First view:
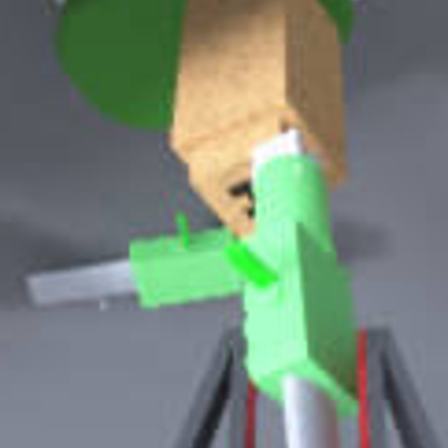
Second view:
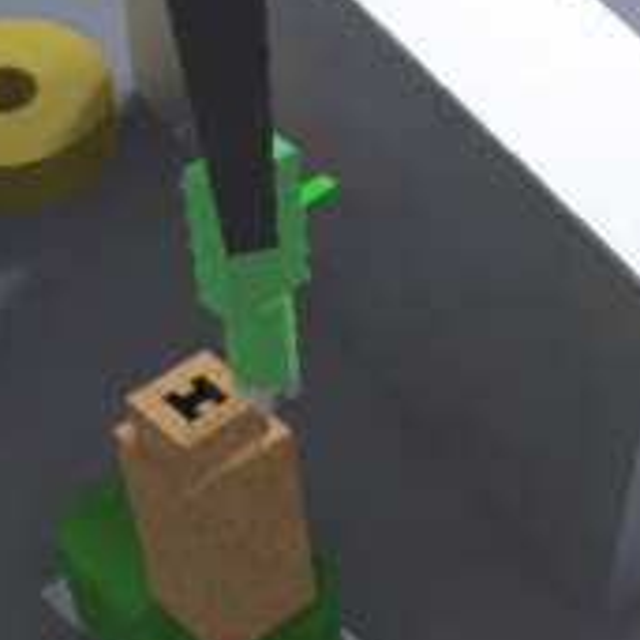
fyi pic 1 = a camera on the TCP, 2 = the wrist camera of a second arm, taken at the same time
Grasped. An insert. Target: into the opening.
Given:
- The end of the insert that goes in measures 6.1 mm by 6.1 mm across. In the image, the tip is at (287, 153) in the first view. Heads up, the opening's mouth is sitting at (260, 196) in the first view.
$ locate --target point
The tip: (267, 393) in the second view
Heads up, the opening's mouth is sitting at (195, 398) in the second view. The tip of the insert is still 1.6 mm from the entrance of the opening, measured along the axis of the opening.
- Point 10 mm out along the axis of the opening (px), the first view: (259, 253)
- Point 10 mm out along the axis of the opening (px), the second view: (184, 339)
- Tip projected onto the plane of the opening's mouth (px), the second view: (268, 402)
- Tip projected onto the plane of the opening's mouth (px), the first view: (287, 144)
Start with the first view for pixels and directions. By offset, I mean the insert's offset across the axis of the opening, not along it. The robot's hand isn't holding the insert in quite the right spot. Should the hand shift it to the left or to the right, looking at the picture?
It should shift it to the left.
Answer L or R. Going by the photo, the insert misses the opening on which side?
R
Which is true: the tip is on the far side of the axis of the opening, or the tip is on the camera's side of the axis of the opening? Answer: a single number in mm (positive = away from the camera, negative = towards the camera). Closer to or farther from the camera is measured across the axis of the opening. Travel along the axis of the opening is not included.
-9.2
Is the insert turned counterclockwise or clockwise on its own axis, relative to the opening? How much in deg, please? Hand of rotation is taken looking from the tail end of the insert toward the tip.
Counterclockwise, 2.7 degrees
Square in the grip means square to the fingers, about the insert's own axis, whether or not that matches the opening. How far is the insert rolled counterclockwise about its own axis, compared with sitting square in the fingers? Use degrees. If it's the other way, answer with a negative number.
+31.4
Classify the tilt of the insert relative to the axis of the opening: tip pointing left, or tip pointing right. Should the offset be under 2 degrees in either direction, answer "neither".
Left
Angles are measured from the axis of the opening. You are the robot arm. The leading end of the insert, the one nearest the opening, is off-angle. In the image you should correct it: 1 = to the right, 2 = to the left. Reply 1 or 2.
1
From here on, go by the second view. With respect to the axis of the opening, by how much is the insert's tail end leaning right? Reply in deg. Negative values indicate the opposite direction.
+1.4
